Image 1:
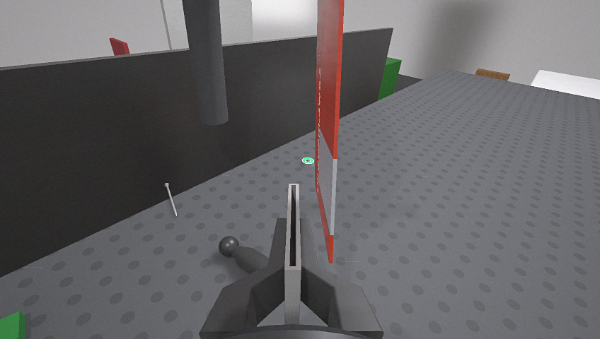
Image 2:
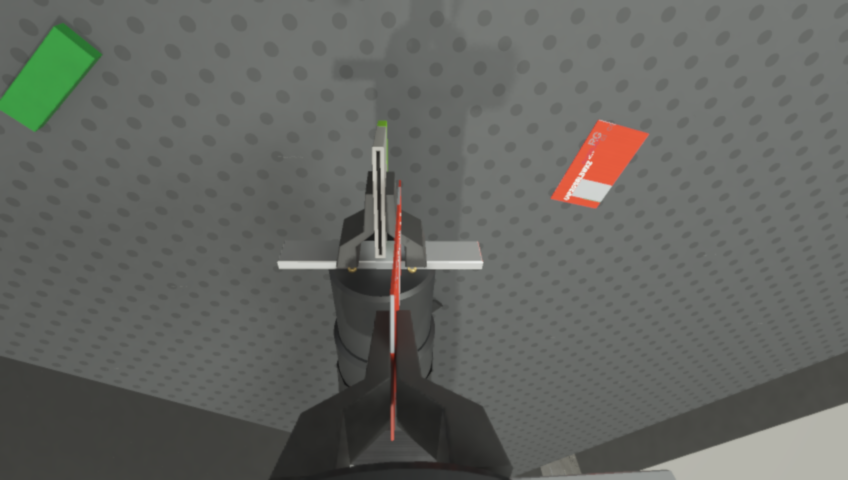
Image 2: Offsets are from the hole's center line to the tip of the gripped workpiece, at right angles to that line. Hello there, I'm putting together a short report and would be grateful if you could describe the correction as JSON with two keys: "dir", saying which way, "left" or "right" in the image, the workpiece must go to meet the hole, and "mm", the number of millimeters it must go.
{"dir": "left", "mm": 10.3}
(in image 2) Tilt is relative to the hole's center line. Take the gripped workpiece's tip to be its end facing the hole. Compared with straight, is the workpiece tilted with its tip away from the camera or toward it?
It's tilted with its tip away from the camera.
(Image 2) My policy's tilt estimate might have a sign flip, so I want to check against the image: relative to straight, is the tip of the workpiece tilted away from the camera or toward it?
The tip is tilted away from the camera.
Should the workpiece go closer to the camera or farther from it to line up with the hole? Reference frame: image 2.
Closer
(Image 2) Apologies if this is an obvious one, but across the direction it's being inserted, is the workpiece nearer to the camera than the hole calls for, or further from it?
further
